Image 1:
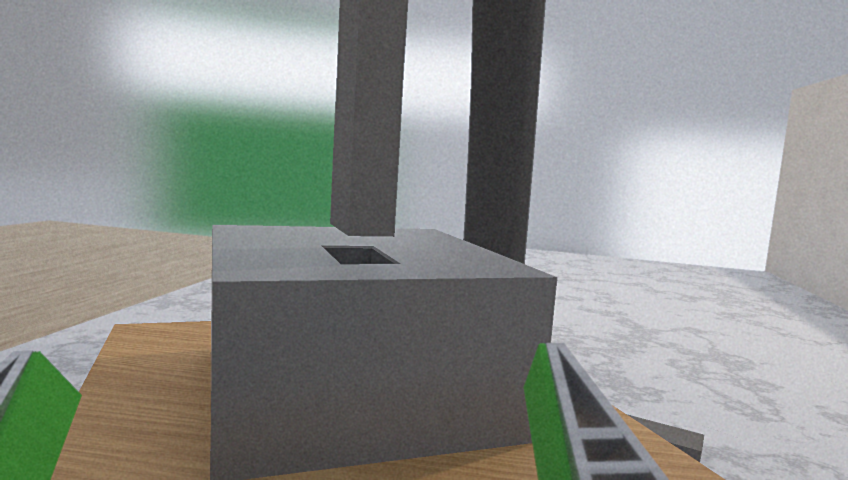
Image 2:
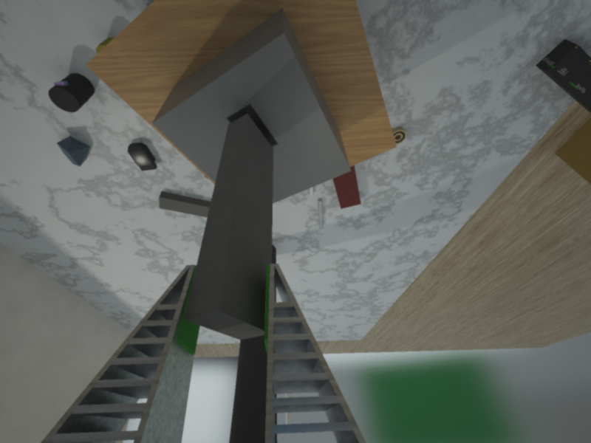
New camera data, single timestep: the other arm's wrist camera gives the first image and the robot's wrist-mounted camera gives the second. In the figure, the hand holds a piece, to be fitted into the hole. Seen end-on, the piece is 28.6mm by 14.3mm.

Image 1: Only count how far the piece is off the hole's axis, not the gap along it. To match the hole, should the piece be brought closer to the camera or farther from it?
Farther
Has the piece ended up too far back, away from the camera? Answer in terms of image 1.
No
